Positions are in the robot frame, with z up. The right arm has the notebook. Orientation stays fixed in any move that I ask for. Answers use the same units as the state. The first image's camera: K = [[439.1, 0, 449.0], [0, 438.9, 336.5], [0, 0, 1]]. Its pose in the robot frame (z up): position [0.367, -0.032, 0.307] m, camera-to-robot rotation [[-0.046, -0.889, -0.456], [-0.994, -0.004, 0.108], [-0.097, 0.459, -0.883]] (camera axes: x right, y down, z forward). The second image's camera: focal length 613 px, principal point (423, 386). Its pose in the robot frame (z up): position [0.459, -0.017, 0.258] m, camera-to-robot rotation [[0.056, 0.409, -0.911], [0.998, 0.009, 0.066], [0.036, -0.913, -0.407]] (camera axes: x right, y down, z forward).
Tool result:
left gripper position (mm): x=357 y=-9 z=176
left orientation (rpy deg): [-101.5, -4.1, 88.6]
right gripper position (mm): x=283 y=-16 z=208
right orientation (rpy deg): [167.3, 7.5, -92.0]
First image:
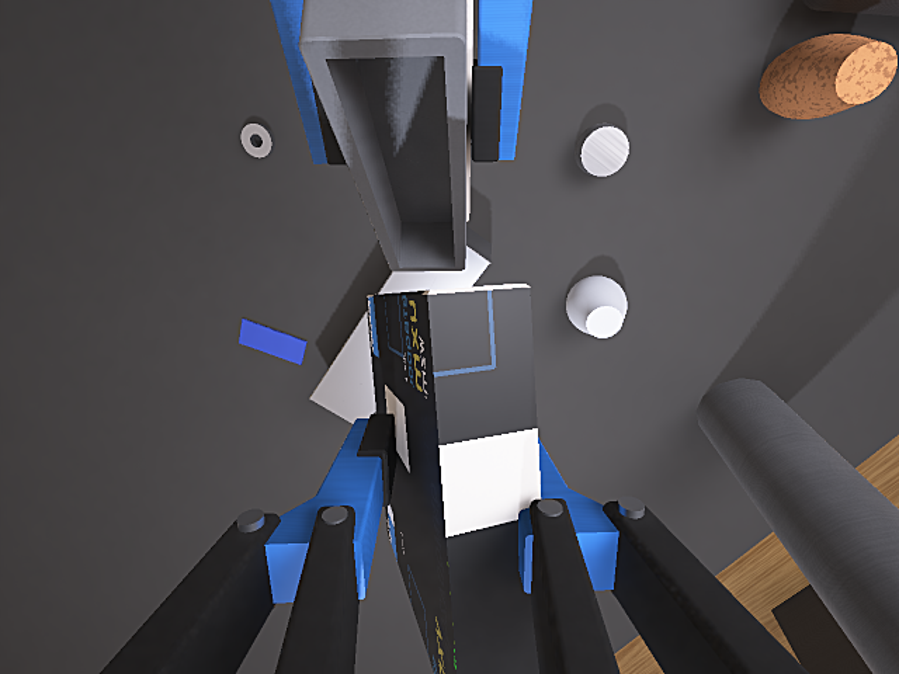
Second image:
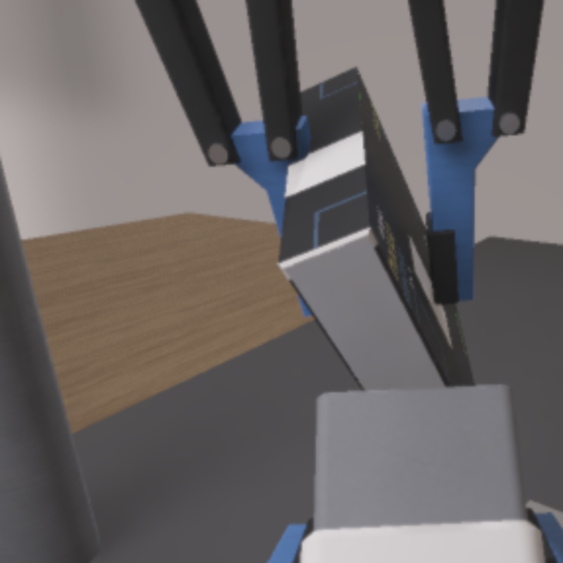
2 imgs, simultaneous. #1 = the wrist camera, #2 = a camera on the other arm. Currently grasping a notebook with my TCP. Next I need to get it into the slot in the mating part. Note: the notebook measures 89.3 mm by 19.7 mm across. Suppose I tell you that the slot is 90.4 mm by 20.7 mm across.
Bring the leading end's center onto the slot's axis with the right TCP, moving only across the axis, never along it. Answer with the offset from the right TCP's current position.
x=5 y=1 z=5
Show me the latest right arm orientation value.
[167.3, 7.5, -92.0]
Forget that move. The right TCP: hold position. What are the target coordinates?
x=283 y=-16 z=208
